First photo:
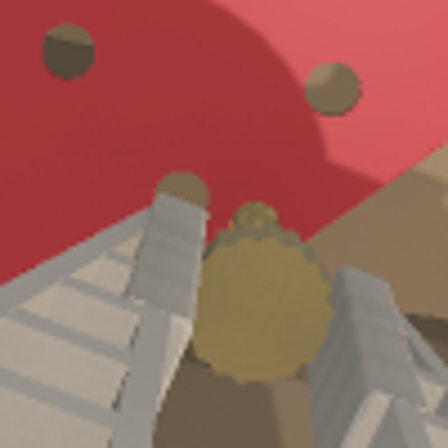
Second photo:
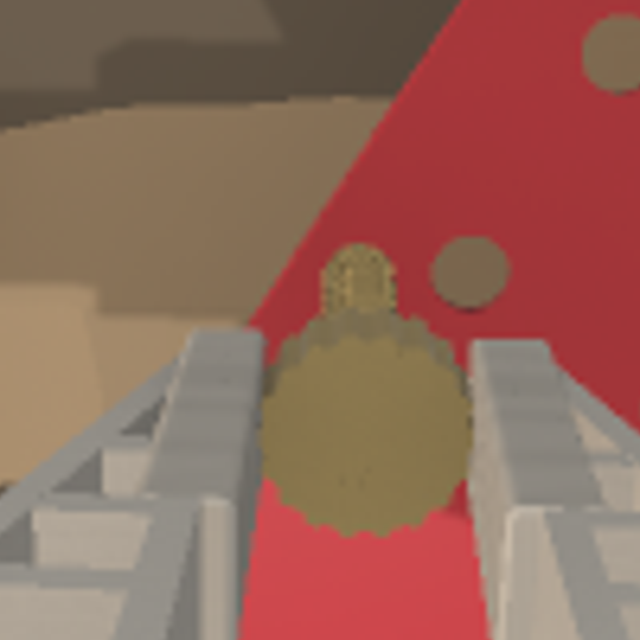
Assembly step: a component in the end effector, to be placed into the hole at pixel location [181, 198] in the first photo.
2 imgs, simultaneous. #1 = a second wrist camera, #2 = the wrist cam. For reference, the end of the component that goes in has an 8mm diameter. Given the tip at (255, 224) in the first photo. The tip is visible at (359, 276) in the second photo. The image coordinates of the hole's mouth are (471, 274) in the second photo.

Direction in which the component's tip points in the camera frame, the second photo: [-0.03, -0.34, 0.94]
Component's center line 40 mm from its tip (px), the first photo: (256, 301)
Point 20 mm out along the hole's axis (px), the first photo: (173, 236)
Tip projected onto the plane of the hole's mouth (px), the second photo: (359, 275)
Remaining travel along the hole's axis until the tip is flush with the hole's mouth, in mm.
Unclear at this size: probably 0 to 7 mm. A closer look would settle it.
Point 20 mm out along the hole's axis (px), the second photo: (484, 327)
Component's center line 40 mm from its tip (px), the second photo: (365, 420)
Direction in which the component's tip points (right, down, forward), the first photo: [-0.02, -0.24, 0.97]
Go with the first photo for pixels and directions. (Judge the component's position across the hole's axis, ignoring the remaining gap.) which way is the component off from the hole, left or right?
right
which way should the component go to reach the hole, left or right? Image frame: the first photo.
left
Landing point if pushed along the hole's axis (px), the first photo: (255, 224)
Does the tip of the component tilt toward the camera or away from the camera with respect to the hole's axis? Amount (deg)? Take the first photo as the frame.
Away, 3 degrees
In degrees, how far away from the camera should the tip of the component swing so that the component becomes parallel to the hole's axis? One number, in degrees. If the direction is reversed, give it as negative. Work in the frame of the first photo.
-3
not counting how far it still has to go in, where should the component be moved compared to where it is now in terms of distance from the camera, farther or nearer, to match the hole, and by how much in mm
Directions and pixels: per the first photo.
nearer, 3.0 mm
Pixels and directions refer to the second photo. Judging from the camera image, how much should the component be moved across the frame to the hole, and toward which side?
12.5 mm toward the right
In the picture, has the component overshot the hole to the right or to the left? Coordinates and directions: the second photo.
It has overshot to the left.
